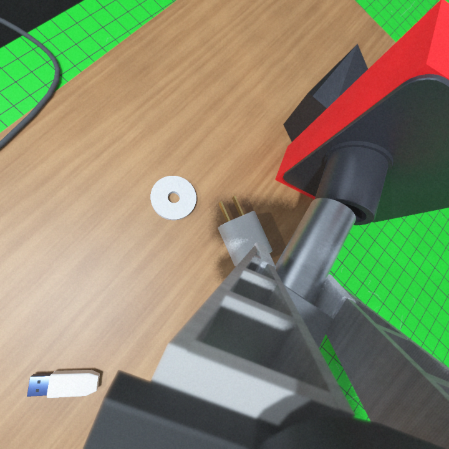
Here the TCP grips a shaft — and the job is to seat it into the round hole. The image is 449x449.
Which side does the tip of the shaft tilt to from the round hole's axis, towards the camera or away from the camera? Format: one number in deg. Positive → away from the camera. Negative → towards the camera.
6

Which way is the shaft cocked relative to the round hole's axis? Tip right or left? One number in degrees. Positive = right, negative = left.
9

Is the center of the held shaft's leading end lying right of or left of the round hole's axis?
Left

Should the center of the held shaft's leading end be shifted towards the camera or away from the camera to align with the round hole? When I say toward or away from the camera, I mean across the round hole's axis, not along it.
Away

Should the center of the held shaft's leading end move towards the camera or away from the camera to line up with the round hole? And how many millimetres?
Away, 6.4 mm

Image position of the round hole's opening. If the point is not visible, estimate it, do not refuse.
(341, 213)

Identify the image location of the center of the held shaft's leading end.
(332, 212)

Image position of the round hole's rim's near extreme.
(345, 203)

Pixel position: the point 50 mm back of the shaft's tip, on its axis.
(293, 284)

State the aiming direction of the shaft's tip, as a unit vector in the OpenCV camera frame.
[0.54, -0.80, 0.26]

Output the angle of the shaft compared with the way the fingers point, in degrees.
63°

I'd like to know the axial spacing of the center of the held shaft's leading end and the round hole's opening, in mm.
3.7 mm

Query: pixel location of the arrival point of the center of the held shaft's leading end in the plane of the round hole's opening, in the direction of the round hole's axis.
(334, 206)

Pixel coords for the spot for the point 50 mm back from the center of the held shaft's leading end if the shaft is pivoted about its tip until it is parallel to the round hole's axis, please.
(308, 292)
